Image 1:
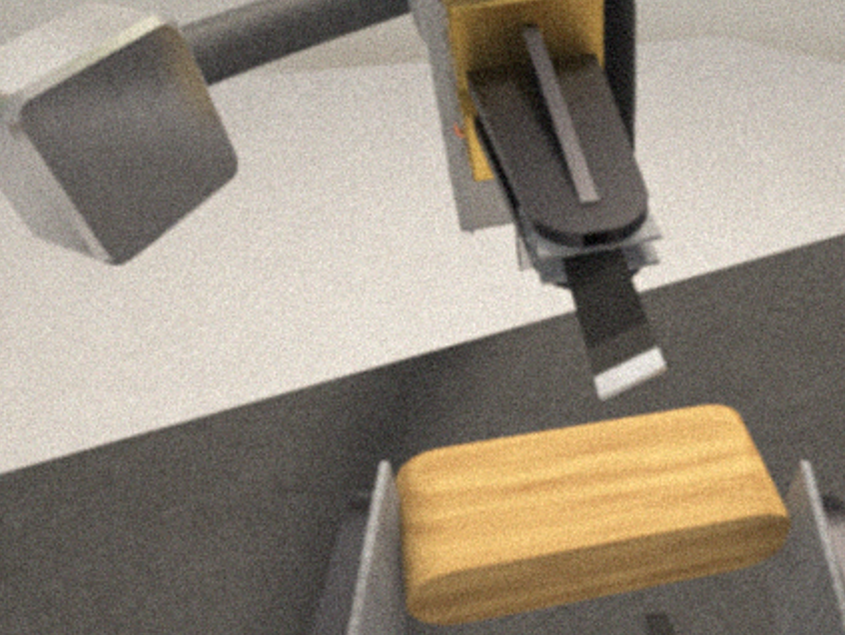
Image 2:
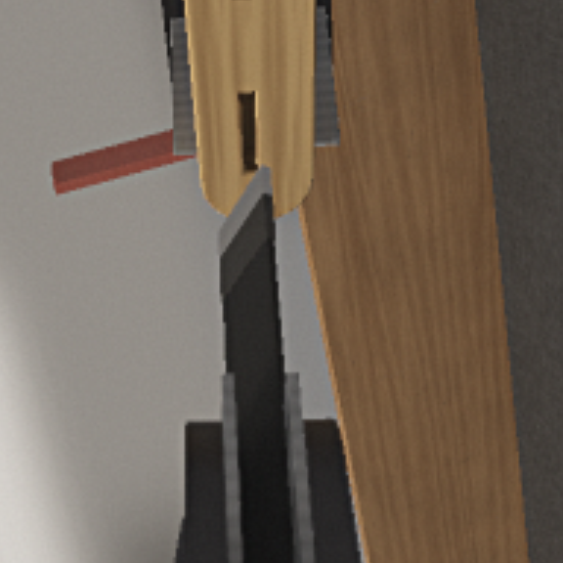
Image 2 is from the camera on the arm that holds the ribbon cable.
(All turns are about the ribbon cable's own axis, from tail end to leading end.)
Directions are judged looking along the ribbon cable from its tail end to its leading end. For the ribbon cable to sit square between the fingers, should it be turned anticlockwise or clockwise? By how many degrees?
24° anticlockwise
